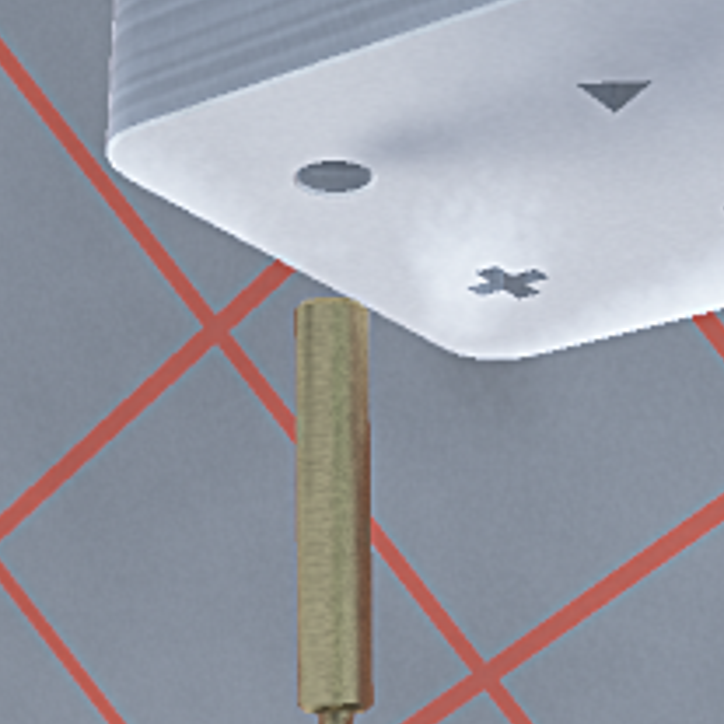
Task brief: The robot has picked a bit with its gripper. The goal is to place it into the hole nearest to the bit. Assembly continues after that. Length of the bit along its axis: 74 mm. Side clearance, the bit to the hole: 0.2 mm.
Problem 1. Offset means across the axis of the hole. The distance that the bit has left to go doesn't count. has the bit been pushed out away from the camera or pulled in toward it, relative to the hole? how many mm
pulled in toward the camera, 2.1 mm
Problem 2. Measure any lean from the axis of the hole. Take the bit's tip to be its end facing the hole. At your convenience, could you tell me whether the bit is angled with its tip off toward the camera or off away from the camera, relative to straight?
Toward
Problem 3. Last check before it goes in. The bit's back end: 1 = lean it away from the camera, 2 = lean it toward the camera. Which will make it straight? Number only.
2
